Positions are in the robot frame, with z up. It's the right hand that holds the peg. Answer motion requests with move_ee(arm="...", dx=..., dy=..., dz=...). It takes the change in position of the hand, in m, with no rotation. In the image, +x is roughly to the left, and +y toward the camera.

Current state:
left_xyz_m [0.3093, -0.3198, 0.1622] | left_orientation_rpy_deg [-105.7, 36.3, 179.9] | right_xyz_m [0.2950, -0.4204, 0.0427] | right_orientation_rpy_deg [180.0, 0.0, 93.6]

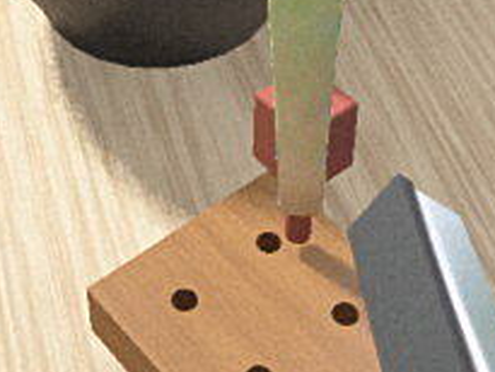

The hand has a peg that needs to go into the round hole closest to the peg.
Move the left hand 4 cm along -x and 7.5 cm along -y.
move_ee(arm="left", dx=-0.0400, dy=-0.0750, dz=0.0000)

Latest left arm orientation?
[-105.7, 36.3, 179.9]

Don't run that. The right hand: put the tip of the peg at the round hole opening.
move_ee(arm="right", dx=0.0061, dy=0.0000, dz=-0.0029)
